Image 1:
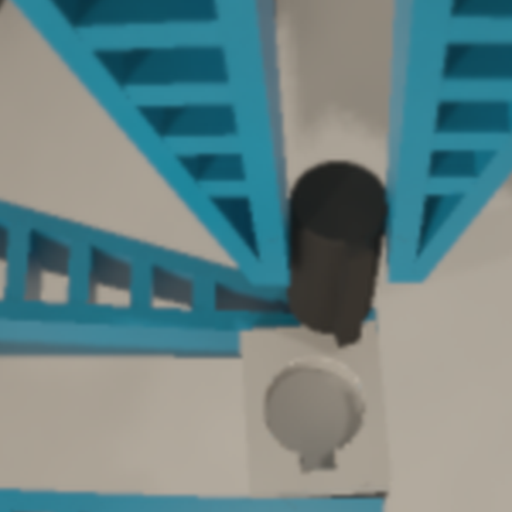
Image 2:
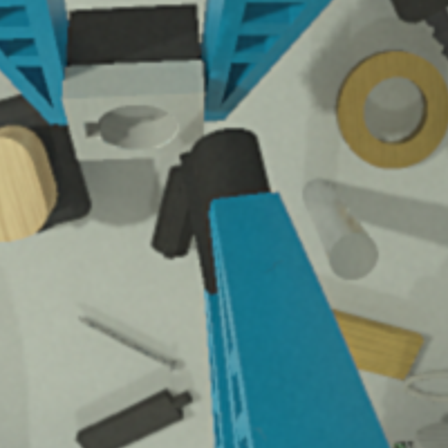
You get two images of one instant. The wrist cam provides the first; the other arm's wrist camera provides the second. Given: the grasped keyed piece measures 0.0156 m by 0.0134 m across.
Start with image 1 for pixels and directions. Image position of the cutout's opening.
(314, 406)
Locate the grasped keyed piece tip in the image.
(330, 296)
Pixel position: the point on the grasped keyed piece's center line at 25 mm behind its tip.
(338, 213)
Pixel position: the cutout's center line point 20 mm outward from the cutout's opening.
(313, 372)
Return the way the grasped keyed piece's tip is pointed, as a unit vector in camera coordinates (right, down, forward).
[-0.03, 0.45, 0.89]
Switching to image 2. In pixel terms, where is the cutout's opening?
(136, 129)
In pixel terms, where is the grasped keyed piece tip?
(224, 144)
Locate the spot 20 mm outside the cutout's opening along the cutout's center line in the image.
(137, 223)
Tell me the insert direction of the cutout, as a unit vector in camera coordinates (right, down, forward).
[-0.01, -0.85, 0.53]
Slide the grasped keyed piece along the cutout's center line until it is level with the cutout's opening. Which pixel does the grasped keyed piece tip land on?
(223, 136)
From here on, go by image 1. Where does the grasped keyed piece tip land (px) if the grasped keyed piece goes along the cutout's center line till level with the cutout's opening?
(330, 300)
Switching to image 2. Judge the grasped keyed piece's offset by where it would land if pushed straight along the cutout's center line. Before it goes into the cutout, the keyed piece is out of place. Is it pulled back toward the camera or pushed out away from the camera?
Pushed out
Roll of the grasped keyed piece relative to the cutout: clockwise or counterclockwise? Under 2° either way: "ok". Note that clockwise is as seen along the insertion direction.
Counterclockwise
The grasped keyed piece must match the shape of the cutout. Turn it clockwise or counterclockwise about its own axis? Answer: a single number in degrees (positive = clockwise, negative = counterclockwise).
+14.0
